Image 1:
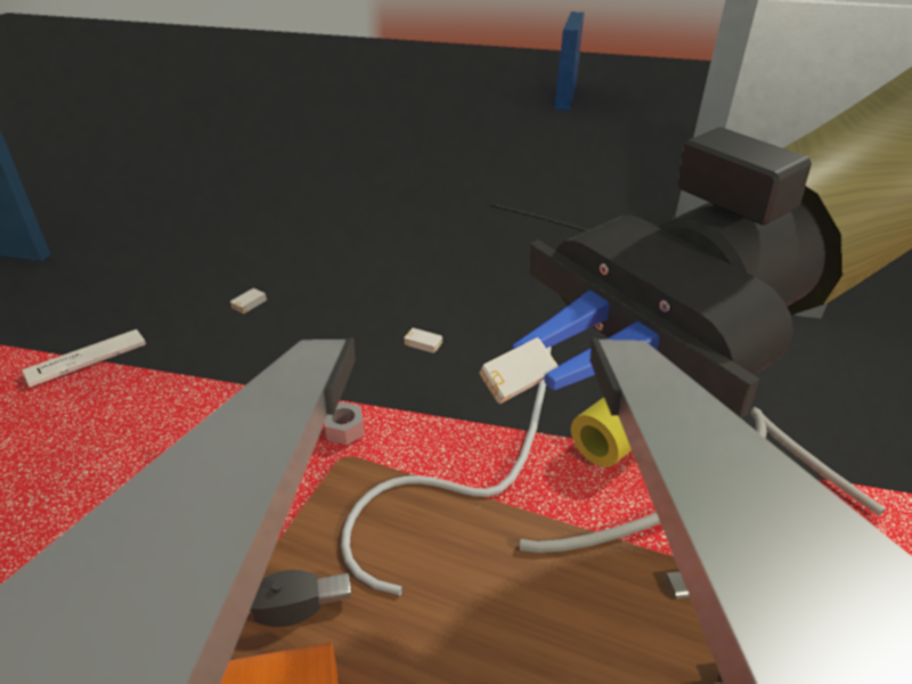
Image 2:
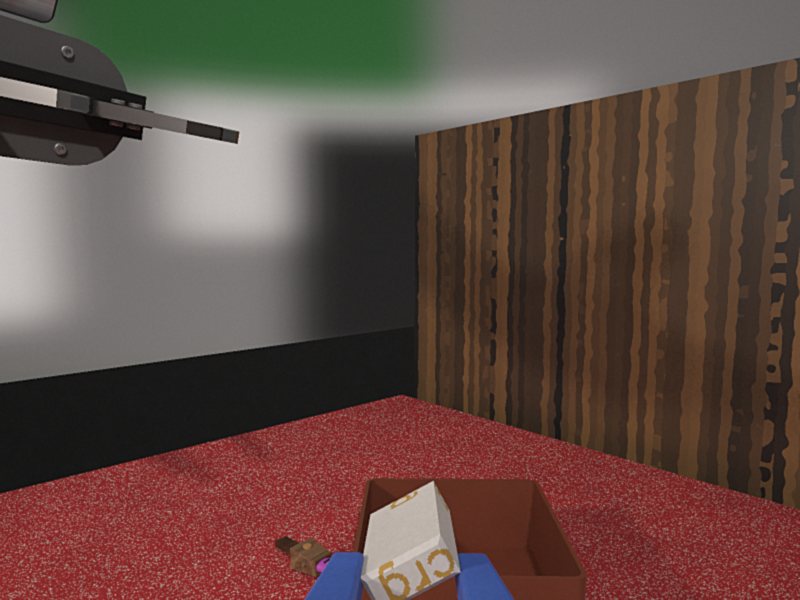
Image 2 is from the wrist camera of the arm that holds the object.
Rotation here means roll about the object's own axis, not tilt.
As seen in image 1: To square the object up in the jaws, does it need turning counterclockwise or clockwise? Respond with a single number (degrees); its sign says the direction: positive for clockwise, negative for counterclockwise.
-29
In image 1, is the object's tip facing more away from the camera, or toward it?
Toward
